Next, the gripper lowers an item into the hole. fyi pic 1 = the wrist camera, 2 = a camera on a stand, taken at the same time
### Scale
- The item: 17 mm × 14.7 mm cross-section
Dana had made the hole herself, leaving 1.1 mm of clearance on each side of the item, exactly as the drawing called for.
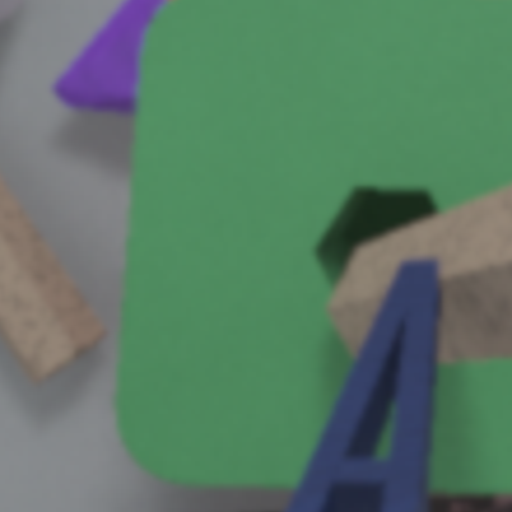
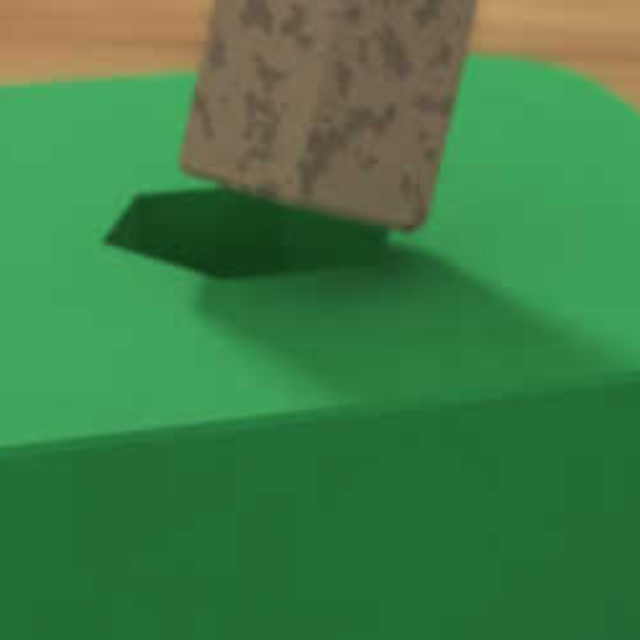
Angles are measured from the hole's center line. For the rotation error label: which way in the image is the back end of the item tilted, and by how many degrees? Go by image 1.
Right, 18°

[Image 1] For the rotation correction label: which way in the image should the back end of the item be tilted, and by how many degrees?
Left, 18°

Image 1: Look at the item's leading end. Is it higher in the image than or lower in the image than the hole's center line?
Lower

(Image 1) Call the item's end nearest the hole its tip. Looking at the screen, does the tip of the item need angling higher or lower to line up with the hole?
Higher

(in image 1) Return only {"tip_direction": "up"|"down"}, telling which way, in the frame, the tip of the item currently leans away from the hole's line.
{"tip_direction": "down"}

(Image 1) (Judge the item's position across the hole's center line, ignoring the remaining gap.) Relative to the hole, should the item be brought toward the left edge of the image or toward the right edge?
It should be brought toward the left edge.

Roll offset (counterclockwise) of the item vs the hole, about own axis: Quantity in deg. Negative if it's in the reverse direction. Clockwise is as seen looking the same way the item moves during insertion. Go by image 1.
4

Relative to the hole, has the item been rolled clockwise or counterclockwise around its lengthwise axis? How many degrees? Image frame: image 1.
Counterclockwise, 4°
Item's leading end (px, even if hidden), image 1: x=391, y=305
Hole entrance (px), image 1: x=387, y=253
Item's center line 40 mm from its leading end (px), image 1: x=478, y=286
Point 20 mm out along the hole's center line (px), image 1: x=372, y=269
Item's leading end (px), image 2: x=303, y=203
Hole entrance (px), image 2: x=252, y=228
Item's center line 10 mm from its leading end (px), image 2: x=340, y=40
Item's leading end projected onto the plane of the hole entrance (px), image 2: x=303, y=259
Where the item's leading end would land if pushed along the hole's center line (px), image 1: x=393, y=302

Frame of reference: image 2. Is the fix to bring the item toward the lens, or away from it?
Away from the lens, 5 mm.

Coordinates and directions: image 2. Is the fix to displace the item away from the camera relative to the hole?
Yes

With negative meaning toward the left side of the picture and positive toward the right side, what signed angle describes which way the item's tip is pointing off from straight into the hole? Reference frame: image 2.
-13°
